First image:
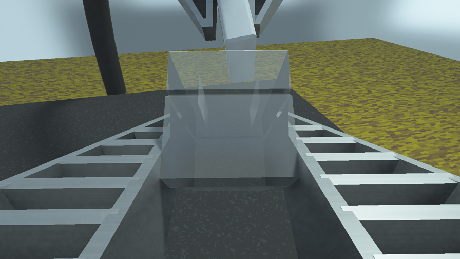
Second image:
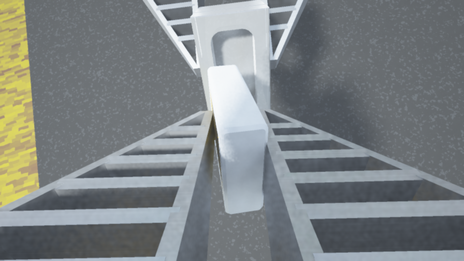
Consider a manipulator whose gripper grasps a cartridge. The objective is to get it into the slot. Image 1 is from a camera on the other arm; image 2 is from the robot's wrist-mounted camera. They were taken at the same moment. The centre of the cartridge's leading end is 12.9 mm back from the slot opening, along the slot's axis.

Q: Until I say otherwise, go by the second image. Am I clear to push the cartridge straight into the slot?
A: Not yet. Swing the cartridge's tail end 8 degrees left, pivoting on its leading end. Twist it 4 degrees counterclockwise, as seen from its tail end. Move the cartridge 4.2 mm right and 5.1 mm closer to the camera. Then push it straight in.
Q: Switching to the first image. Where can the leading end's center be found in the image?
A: (241, 63)
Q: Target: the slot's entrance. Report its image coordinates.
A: (228, 91)
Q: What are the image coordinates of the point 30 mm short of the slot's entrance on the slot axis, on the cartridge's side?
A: (227, 13)
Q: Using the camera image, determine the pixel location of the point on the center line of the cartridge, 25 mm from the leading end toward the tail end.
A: (230, 7)
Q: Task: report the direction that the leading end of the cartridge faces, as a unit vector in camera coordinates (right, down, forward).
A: [0.15, 0.94, -0.29]
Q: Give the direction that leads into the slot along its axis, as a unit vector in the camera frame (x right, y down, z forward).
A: [0.01, 0.96, -0.28]
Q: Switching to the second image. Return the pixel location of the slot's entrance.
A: (235, 74)
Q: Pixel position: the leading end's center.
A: (224, 102)
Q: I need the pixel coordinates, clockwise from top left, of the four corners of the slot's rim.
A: (208, 32), (253, 27), (257, 109), (221, 112)
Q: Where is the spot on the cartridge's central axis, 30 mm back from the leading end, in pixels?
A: (239, 157)
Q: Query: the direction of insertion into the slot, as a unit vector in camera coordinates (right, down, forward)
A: [-0.01, -0.56, 0.83]
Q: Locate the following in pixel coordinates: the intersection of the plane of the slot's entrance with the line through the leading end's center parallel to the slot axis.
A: (225, 87)
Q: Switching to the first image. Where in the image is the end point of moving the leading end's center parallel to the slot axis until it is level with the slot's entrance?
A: (243, 97)
